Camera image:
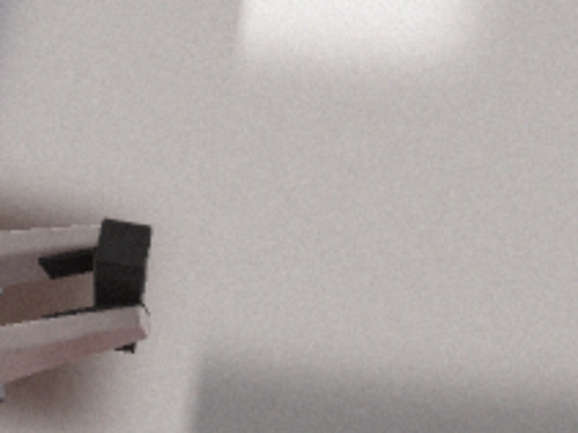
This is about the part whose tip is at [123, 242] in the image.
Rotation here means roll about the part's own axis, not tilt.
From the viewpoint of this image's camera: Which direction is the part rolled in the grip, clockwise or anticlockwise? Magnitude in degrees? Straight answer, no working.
clockwise, 16°
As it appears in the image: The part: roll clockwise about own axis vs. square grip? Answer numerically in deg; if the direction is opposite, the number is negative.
16
